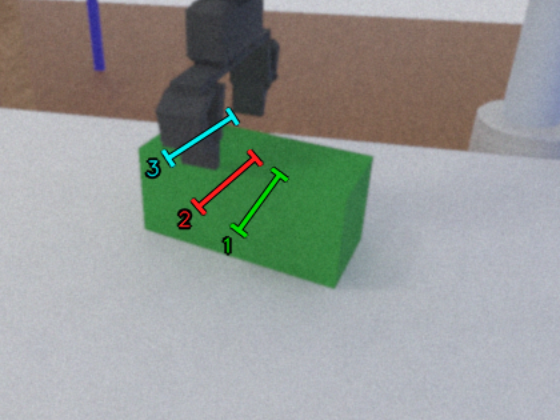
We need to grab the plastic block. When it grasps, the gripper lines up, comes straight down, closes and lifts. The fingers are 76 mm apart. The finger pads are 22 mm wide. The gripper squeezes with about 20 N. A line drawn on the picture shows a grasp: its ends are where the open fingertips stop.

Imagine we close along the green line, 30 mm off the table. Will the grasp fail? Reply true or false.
false
